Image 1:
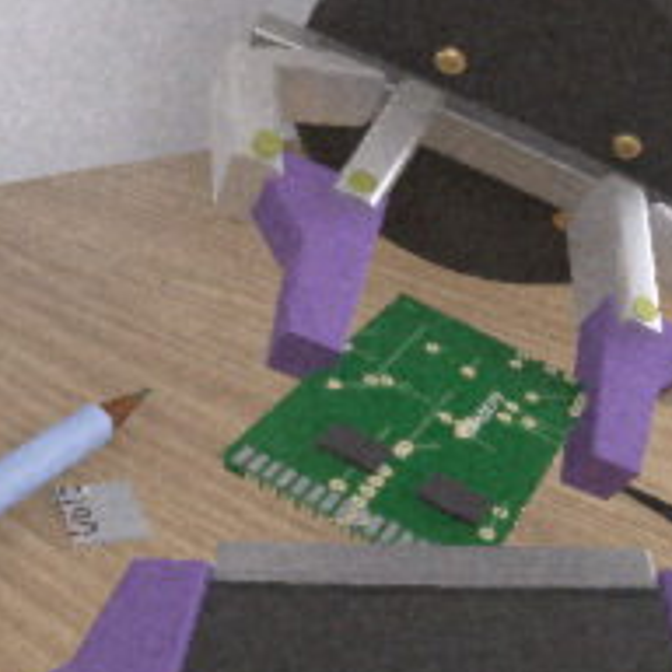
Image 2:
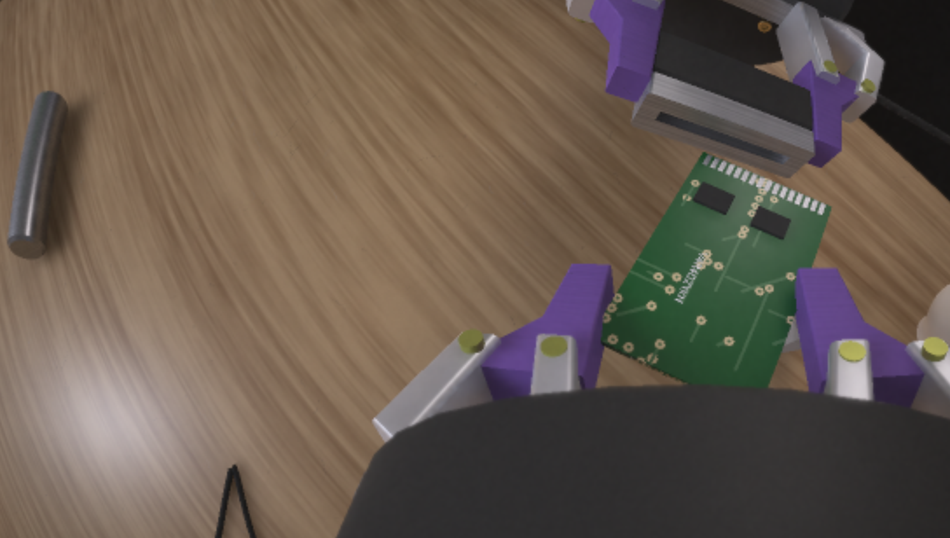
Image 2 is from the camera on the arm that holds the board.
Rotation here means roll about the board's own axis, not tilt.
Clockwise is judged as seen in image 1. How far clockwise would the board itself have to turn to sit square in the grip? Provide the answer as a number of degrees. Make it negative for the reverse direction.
9

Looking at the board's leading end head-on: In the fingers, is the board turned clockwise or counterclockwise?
Counterclockwise

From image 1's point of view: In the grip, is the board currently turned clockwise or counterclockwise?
Counterclockwise

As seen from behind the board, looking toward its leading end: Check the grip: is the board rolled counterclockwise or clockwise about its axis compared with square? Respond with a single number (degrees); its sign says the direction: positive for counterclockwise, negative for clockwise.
-9
